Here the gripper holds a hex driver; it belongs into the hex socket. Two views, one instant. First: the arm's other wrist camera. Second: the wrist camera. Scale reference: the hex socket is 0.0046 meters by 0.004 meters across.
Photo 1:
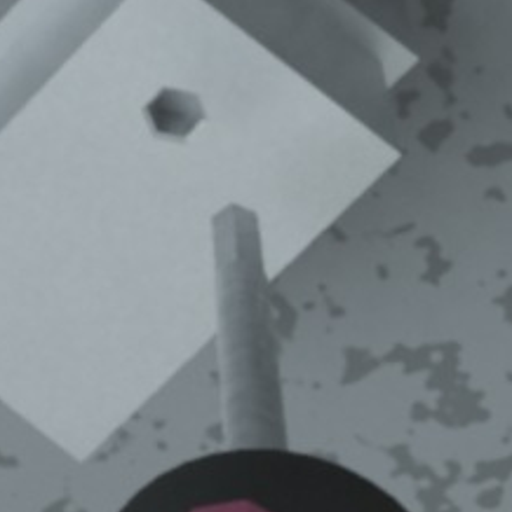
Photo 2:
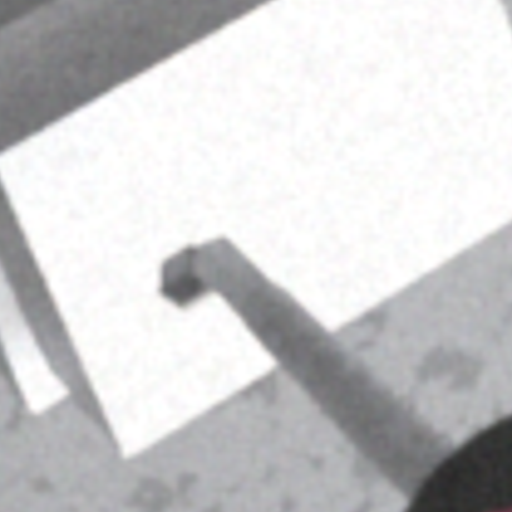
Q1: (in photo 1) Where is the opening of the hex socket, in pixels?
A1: (175, 115)

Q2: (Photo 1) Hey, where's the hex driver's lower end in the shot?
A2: (235, 224)

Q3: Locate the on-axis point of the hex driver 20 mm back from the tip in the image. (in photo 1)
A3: (247, 351)

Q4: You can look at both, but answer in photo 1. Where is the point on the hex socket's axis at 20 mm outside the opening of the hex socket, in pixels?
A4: (176, 235)

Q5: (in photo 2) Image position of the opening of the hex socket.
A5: (187, 277)

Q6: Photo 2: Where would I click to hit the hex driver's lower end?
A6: (215, 258)

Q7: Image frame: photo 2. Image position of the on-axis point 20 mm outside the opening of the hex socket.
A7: (298, 367)

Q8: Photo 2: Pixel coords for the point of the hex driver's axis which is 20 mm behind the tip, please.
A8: (326, 369)

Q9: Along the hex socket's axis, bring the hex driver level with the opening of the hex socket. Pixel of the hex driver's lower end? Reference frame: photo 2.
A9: (155, 212)

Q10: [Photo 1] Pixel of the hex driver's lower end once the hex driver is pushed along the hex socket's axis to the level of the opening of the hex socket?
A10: (232, 155)

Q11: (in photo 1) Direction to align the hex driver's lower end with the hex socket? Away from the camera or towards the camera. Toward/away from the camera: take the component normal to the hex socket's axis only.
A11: towards

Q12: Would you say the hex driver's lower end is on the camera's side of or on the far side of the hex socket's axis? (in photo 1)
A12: far side

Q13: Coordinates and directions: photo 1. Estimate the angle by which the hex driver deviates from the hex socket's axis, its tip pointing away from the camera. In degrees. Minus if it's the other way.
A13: 3

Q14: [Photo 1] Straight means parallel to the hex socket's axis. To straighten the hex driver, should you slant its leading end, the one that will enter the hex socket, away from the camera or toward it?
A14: toward

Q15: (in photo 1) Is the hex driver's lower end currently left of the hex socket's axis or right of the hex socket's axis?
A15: right

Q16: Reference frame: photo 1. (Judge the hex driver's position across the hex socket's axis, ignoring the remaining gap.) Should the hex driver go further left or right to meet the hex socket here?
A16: left

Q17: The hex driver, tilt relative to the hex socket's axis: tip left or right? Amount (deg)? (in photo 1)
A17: 1° left

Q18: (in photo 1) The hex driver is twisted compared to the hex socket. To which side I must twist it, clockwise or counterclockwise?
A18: Counterclockwise

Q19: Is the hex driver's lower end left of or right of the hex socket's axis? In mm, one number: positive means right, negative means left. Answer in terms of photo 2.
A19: -2.6

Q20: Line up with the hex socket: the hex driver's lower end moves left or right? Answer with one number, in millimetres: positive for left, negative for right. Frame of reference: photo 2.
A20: -2.6
